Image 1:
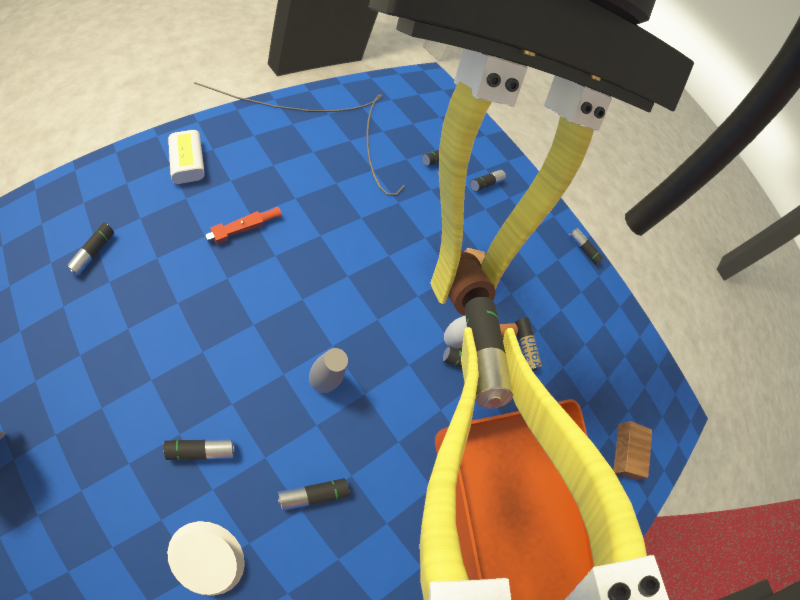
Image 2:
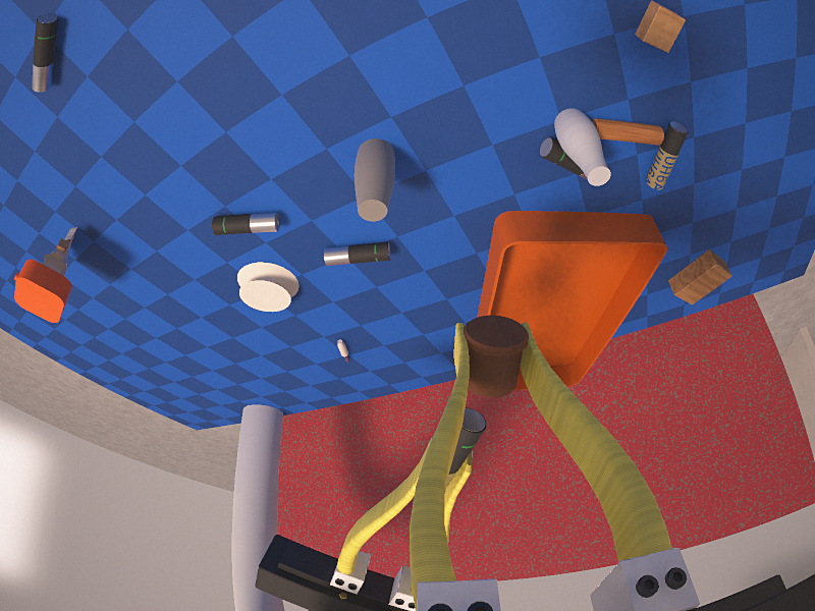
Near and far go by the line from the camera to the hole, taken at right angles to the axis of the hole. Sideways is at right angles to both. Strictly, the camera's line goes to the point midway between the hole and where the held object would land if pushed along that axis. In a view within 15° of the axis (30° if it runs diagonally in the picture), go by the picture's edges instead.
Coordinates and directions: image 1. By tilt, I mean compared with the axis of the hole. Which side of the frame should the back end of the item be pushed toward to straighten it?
Right
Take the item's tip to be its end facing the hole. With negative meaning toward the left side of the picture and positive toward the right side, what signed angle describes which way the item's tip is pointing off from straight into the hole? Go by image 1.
+15.0°
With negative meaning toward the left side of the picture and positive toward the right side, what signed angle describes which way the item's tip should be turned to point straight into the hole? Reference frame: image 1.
-15.0°
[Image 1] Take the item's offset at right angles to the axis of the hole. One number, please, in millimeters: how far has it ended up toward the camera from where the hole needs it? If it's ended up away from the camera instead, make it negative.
+10.2 mm
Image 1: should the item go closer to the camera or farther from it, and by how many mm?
farther from the camera, 10.2 mm
